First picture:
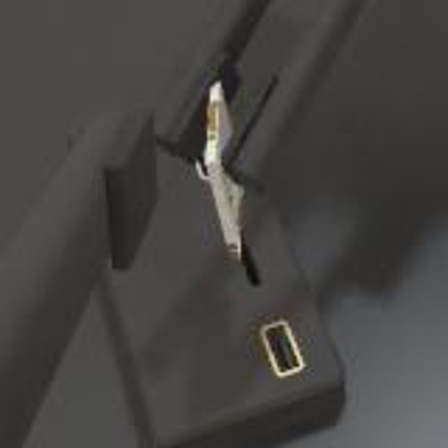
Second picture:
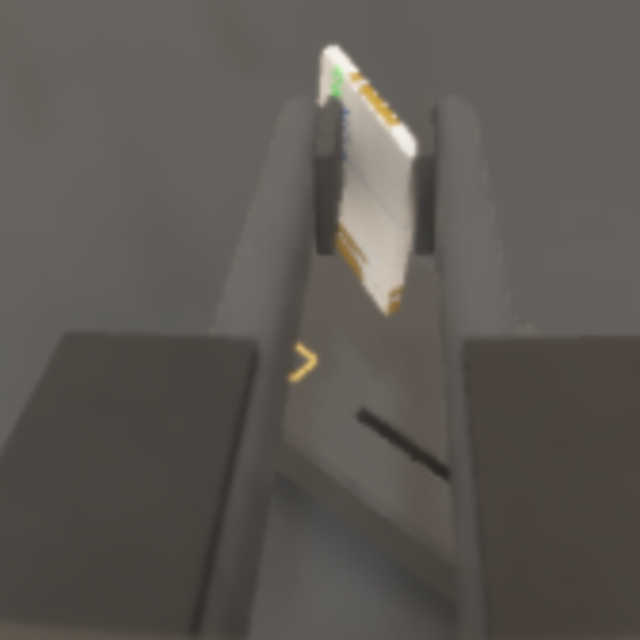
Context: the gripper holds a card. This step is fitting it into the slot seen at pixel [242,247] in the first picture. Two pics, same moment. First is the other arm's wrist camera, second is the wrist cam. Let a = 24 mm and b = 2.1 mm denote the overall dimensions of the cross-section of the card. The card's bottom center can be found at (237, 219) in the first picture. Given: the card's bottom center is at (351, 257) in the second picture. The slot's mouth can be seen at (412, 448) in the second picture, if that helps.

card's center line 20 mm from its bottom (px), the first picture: (222, 159)
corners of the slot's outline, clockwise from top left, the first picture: (224, 213), (232, 210), (261, 282), (252, 285)
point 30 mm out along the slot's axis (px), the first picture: (231, 176)
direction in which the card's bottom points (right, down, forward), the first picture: [0.10, 0.71, 0.69]
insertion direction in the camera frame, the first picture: [0.02, 0.66, 0.75]
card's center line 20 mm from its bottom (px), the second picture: (364, 163)
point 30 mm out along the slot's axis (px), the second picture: (416, 336)
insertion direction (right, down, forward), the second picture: [-0.01, 0.78, 0.63]
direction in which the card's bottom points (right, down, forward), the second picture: [-0.12, 0.76, 0.64]
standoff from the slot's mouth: 33.7 mm
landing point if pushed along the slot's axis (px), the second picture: (355, 388)
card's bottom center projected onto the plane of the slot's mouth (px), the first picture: (249, 298)
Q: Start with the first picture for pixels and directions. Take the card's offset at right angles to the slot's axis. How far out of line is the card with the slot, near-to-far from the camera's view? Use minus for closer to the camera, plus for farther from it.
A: -15.9 mm
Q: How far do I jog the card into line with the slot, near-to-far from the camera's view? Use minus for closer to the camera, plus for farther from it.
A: +15.9 mm
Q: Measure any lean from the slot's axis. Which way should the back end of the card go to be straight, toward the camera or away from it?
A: Toward the camera, by 5°.
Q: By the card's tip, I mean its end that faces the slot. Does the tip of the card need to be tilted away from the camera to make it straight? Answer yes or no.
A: yes
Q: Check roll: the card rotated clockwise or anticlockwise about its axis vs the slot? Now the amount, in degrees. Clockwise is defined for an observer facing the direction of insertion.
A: clockwise, 18 degrees
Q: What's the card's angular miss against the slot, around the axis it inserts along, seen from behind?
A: 18 degrees clockwise
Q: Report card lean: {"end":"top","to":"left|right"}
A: {"end":"top","to":"left"}
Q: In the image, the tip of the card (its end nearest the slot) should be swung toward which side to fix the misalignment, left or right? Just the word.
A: left
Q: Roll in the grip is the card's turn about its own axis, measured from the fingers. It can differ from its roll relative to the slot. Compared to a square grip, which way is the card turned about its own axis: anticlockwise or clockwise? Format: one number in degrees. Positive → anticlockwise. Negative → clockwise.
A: +31
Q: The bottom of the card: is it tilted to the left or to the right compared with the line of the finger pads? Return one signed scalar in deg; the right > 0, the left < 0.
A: +7
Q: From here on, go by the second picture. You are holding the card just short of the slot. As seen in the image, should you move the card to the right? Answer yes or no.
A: Yes
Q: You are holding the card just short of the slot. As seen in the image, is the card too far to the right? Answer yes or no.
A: No
